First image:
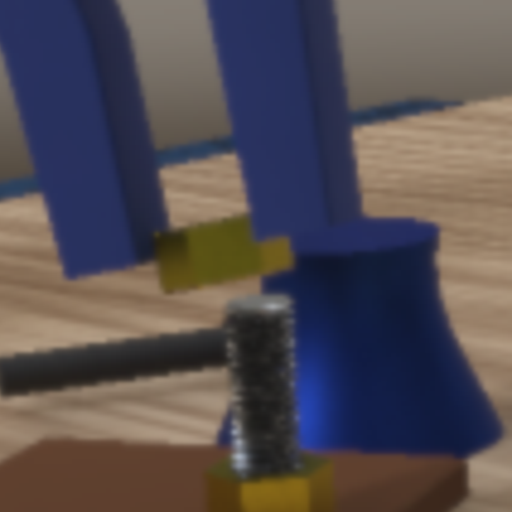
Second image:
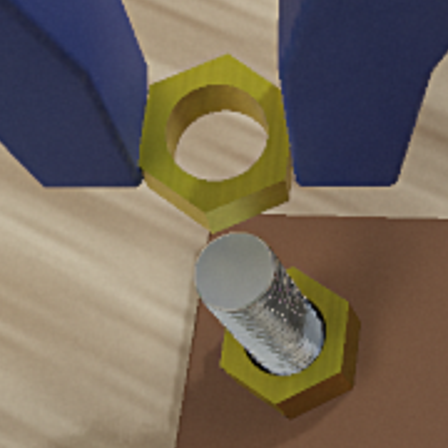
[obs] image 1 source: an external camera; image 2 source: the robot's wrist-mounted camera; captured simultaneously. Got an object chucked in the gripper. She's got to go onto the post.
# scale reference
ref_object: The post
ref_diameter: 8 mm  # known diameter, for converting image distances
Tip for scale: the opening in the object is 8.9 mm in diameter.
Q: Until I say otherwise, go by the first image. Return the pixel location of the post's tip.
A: [258, 301]
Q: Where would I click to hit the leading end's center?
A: [228, 281]
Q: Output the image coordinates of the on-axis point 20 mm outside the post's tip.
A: [247, 126]
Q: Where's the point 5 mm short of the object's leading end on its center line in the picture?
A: [219, 236]
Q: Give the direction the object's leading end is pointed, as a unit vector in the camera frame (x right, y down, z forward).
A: [0.21, 0.98, -0.02]
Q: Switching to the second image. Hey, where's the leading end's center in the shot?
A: [224, 156]
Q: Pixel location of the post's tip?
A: [233, 270]
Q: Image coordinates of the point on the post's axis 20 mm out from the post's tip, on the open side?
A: [163, 183]
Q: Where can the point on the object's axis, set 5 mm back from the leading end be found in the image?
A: [218, 138]
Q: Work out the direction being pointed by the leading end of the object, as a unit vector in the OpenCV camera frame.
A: [-0.02, 0.31, 0.95]
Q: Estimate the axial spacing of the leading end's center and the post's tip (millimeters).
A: 4 mm
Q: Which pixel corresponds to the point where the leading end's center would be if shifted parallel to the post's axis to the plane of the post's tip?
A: [237, 176]
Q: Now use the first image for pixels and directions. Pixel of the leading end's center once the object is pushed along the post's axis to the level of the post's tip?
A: [231, 320]
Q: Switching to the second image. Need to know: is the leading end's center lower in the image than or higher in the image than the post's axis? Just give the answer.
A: Higher
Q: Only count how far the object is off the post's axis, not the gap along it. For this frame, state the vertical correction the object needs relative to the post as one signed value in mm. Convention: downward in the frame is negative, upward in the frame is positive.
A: -9 mm
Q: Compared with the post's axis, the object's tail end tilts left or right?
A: Right
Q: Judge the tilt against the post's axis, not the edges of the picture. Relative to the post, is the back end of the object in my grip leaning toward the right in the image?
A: Yes
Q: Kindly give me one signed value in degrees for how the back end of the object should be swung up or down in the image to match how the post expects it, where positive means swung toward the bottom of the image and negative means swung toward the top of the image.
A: -6°
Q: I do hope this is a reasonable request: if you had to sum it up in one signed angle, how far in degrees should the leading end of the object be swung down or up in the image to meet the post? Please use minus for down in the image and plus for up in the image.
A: -6°
